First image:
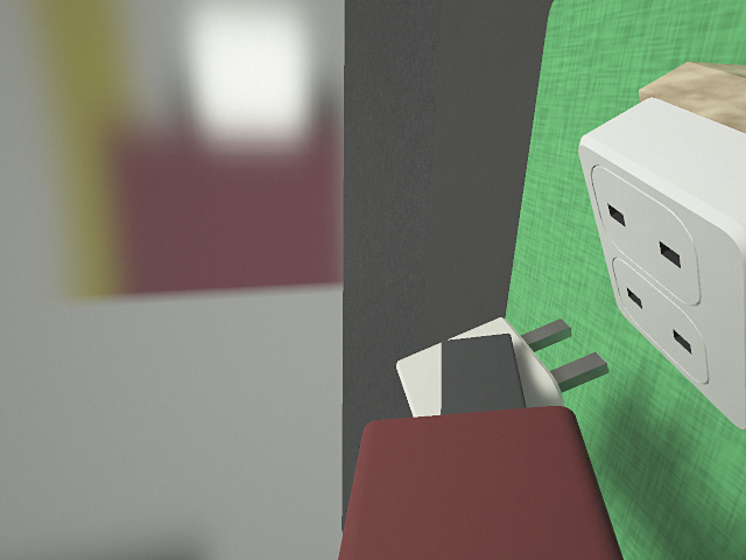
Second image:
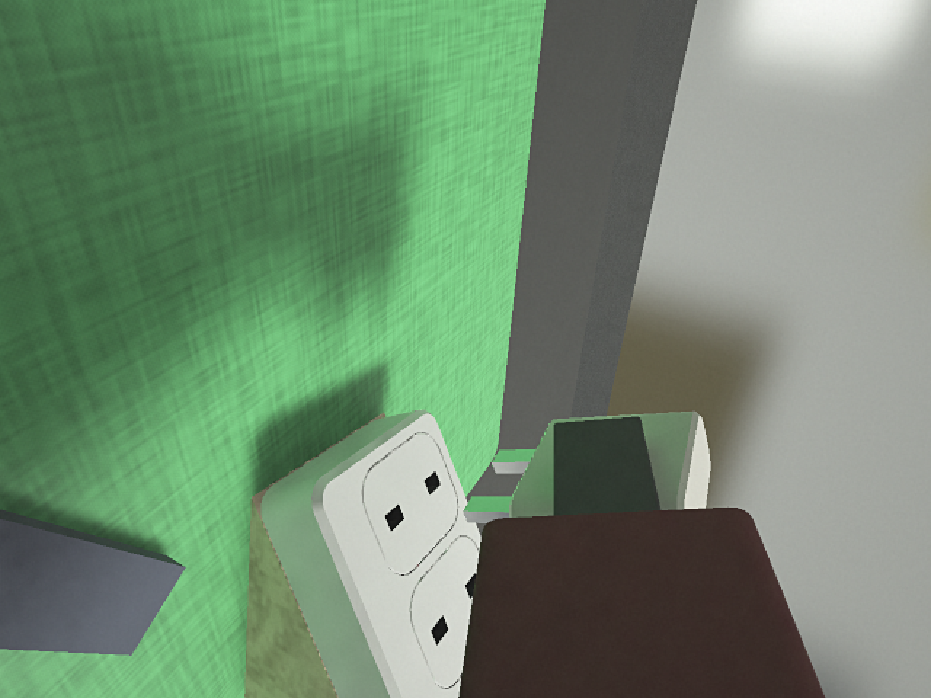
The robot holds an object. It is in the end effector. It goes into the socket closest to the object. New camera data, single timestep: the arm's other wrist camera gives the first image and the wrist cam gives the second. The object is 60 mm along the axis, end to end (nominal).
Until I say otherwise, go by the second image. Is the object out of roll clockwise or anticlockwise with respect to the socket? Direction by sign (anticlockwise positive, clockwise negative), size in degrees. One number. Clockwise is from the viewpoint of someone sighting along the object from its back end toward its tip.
12

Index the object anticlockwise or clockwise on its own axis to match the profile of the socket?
Clockwise

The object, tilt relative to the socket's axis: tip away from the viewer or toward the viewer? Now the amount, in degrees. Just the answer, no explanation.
3 degrees toward

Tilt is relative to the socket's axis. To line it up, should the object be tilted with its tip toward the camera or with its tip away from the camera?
Tilt it 3° with its tip away from the camera.

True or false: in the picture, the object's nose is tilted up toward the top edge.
True

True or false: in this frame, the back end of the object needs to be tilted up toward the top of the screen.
True

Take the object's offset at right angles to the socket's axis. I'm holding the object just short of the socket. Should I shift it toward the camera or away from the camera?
I should shift it toward the camera.

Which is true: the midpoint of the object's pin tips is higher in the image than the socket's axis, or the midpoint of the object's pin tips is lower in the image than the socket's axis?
Higher

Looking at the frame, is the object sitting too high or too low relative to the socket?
Too high
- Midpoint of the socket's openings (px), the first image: (657, 318)
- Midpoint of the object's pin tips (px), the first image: (584, 343)
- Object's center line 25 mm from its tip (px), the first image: (513, 372)
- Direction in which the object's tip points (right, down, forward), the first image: [0.92, -0.40, -0.02]
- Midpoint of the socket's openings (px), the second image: (414, 499)
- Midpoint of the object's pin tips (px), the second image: (482, 484)
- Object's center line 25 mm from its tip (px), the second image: (563, 484)
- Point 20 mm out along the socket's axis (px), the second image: (468, 491)
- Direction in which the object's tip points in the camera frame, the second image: [-0.86, 0.11, 0.49]
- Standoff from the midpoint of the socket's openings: 22 mm
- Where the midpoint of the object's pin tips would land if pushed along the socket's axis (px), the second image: (422, 493)
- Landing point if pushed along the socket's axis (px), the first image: (647, 309)

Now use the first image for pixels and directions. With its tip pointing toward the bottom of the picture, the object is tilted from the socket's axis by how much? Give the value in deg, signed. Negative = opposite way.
5
